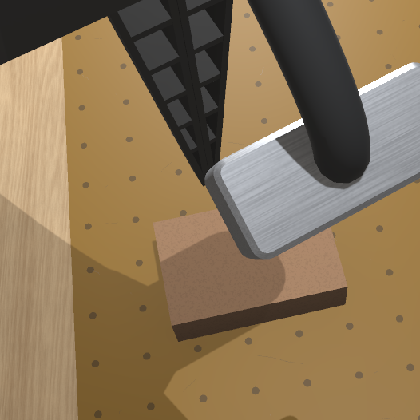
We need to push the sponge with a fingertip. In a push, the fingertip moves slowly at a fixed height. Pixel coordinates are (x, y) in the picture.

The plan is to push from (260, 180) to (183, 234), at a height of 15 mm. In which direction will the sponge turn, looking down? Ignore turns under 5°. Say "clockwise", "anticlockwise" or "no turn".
anticlockwise
